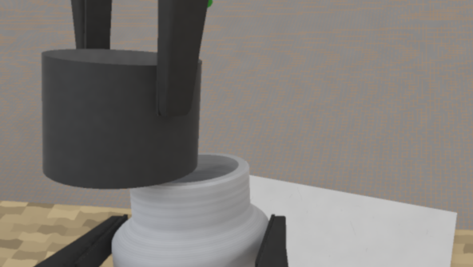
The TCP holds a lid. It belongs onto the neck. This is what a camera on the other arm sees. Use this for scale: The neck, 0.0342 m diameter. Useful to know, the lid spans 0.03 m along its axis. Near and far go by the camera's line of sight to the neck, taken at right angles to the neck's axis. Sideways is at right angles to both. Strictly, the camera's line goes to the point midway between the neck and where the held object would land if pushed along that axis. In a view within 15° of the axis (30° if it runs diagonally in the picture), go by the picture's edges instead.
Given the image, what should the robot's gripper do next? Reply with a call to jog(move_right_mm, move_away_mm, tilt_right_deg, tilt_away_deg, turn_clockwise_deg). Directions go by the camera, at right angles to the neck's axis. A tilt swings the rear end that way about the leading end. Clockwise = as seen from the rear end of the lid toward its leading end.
jog(17.7, 3.2, -5, 2, 0)
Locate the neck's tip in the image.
(190, 167)
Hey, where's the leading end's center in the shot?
(124, 165)
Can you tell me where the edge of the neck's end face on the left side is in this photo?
(131, 174)
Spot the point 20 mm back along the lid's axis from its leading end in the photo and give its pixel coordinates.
(126, 94)
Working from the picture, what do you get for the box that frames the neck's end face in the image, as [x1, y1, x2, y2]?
[131, 152, 246, 185]
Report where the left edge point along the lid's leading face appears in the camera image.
(43, 167)
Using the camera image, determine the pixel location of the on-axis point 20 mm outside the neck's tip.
(187, 102)
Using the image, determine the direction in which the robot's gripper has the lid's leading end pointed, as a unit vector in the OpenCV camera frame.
[-0.09, 0.98, 0.16]
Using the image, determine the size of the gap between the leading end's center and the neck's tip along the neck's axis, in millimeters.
3.7
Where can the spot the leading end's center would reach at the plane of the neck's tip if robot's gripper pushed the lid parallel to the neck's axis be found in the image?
(125, 177)
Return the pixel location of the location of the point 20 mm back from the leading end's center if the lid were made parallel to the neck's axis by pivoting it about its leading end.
(119, 94)
